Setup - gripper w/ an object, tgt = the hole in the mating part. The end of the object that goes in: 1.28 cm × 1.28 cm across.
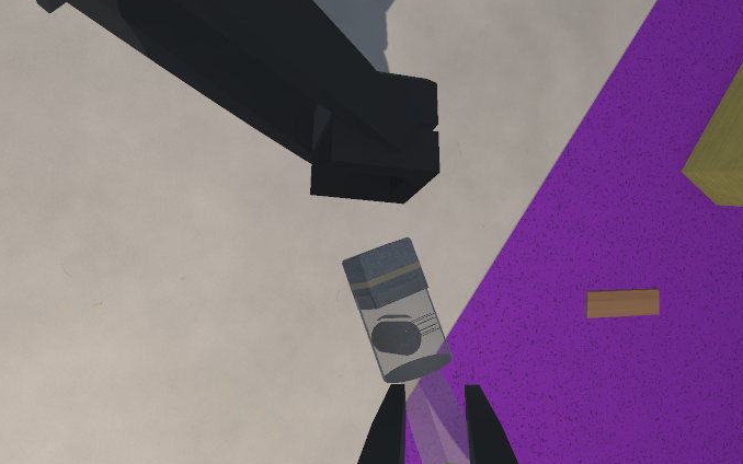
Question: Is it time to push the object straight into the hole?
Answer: No. Swing the object's tail end 21 degrees to the left and 14 degrees toward the viewer, pivoting on its tip. Twist it 2 degrees anticlockwise, as seen from its tail end. Shift the object 1 mm to the left and 3 mm toward the viewer. Then slide it straight in.
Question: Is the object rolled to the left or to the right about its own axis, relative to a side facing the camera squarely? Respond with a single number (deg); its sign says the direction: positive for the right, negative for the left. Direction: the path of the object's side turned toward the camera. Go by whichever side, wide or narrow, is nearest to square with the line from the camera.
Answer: 21
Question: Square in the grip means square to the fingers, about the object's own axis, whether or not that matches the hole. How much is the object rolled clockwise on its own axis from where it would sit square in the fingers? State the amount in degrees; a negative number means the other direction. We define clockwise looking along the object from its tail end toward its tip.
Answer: 26
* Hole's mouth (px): (371, 184)
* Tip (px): (374, 248)
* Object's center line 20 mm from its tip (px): (405, 334)
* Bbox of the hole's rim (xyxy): [337, 172, 407, 195]
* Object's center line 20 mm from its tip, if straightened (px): (373, 340)
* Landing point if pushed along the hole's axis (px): (375, 187)
